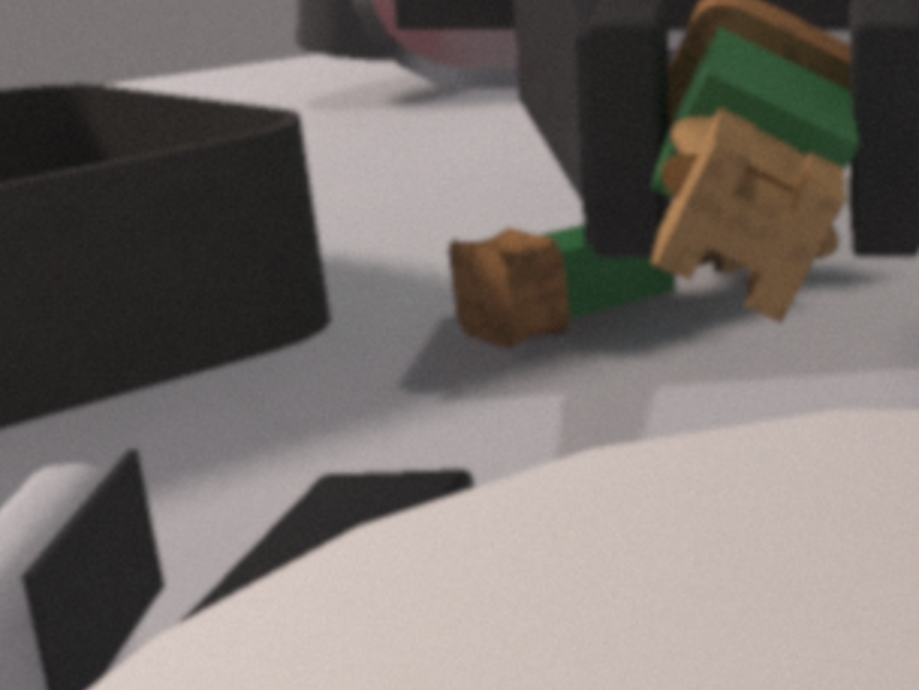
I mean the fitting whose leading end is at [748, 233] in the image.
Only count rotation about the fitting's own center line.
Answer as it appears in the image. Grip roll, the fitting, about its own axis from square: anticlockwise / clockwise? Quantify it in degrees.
clockwise, 26 deg
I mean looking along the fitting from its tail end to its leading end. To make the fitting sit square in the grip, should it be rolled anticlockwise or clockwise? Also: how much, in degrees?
clockwise, 26 deg
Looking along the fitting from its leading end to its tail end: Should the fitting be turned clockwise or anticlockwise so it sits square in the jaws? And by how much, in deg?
anticlockwise, 26 deg
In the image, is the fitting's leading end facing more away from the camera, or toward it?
toward
